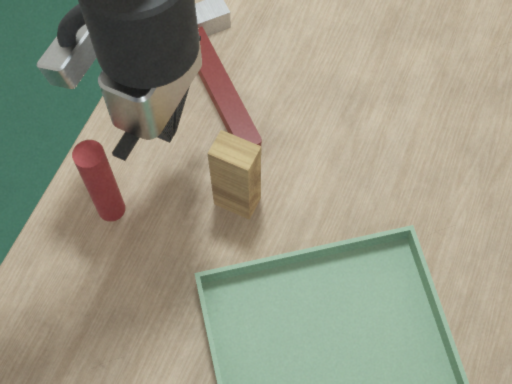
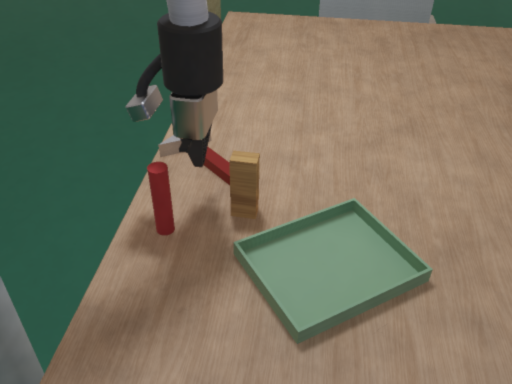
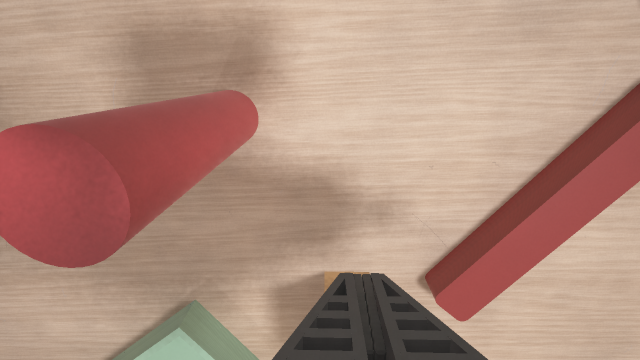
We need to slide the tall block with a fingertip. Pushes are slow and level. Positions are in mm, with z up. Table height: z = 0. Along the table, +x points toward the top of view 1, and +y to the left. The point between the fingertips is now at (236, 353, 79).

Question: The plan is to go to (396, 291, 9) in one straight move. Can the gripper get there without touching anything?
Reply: Yes.
